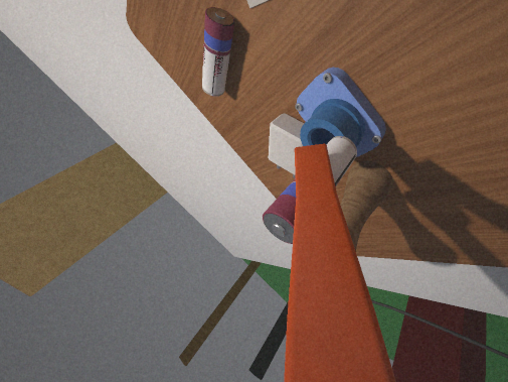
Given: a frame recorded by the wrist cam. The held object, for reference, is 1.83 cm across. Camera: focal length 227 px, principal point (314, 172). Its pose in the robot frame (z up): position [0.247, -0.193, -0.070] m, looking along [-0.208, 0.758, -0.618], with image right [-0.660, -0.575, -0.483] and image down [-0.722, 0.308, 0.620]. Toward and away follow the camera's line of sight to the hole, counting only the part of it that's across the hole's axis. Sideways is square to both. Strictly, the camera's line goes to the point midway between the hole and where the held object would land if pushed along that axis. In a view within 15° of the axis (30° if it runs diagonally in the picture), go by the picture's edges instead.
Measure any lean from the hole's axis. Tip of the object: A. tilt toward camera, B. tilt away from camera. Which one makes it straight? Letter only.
A

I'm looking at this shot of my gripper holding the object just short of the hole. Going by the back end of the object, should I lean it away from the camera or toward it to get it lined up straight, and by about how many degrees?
Away from the camera, 4°

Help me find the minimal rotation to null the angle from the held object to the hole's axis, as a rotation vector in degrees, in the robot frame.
[-3, -3, 0]

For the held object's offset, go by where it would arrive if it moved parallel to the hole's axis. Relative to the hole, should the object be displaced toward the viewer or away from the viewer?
Away from the viewer

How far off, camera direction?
7.3 mm too close to the camera.

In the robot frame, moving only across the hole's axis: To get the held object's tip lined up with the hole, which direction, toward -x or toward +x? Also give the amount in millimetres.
+x, 9.6 mm

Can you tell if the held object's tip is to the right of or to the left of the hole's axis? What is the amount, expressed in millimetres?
Right, 11.9 mm

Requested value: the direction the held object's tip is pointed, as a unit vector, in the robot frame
[-0.05, 0.06, -1.00]
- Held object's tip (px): (342, 149)
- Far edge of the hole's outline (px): (316, 151)
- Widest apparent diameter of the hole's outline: 31 px
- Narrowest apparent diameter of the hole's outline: 22 px
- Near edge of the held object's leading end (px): (351, 139)
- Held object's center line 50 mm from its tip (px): (299, 204)
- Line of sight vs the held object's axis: 39°
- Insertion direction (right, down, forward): [0.48, -0.62, 0.62]
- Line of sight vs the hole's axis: 45°
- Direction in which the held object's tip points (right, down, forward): [0.48, -0.56, 0.67]

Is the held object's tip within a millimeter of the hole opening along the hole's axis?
Yes
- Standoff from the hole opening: 0.8 mm
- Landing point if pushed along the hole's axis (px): (343, 148)
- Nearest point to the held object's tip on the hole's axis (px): (322, 144)
